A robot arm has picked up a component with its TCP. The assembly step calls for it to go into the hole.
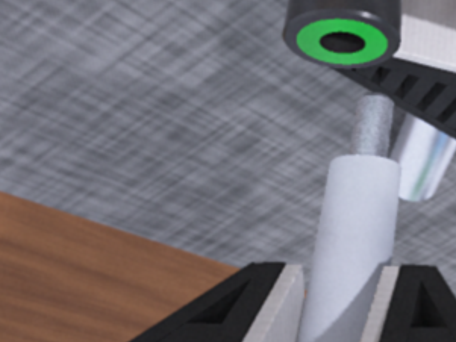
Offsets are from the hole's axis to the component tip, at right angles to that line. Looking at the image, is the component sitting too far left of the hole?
No
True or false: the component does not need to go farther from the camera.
True
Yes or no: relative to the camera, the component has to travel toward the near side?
Yes
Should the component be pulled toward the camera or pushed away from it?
pulled
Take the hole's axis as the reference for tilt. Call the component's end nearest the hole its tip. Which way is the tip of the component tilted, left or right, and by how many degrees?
Right, 5 degrees
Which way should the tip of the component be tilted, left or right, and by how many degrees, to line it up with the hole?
Left, 5 degrees
